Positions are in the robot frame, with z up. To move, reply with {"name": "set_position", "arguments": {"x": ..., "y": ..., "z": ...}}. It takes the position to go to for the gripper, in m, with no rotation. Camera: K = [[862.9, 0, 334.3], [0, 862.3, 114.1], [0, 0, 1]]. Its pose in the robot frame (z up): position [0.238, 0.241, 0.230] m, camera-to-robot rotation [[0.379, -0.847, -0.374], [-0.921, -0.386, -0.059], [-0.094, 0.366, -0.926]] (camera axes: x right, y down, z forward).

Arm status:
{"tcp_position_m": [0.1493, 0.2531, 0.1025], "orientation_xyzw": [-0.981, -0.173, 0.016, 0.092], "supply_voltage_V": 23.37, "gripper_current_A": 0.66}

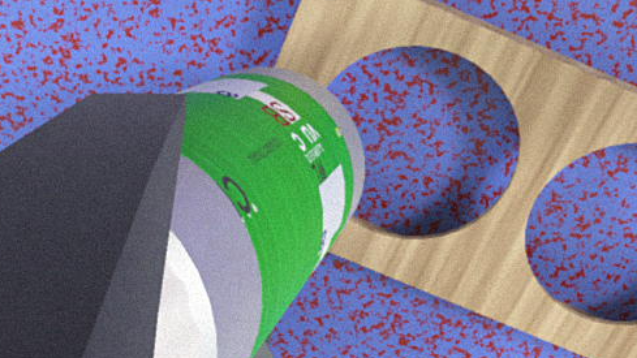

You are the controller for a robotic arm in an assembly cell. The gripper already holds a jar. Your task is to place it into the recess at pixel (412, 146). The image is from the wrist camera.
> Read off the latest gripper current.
0.66 A

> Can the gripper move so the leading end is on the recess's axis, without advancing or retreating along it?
{"name": "set_position", "arguments": {"x": 0.1631, "y": 0.2195, "z": 0.1025}}
